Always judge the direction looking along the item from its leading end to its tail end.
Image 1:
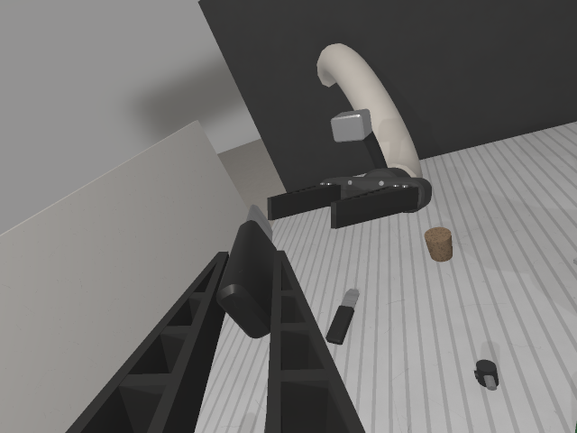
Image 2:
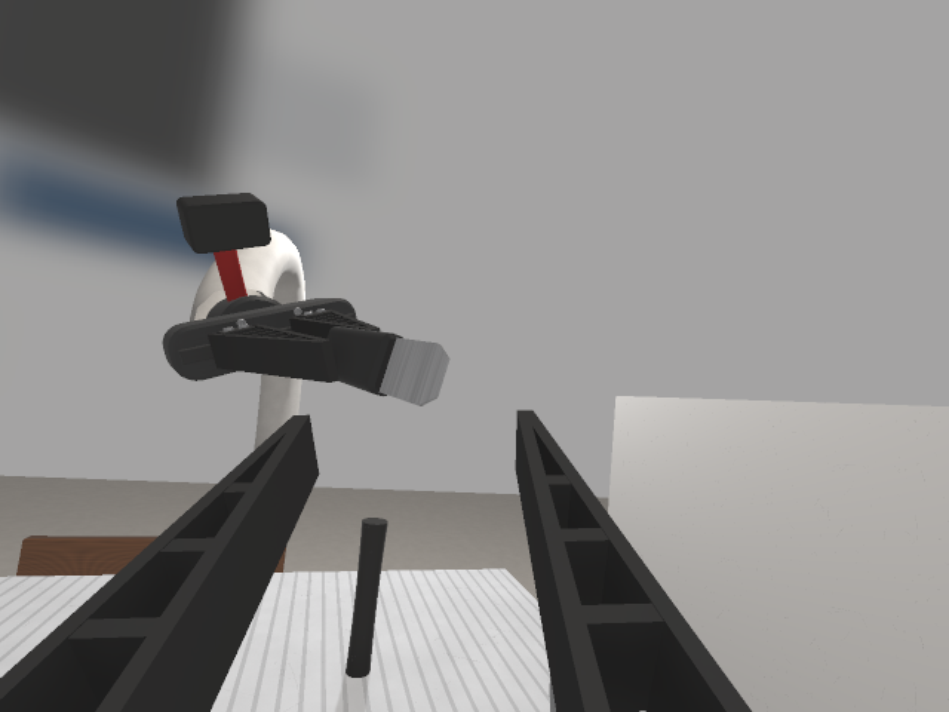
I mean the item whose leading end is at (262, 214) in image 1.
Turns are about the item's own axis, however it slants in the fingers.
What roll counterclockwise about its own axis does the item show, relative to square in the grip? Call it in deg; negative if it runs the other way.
-32
